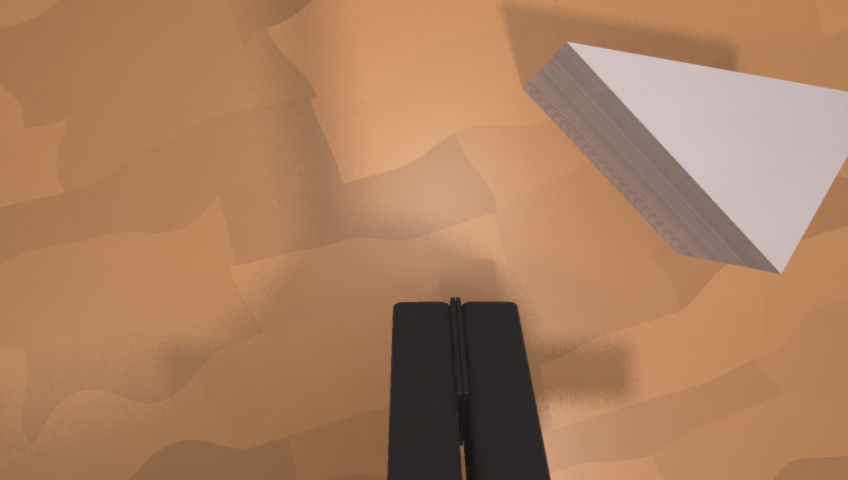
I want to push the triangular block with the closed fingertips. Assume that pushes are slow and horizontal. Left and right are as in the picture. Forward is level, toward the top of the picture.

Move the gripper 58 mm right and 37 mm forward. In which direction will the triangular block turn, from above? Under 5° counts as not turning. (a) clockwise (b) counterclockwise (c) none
b

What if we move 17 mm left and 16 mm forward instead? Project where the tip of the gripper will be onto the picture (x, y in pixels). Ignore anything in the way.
[382, 261]

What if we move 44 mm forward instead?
[453, 144]
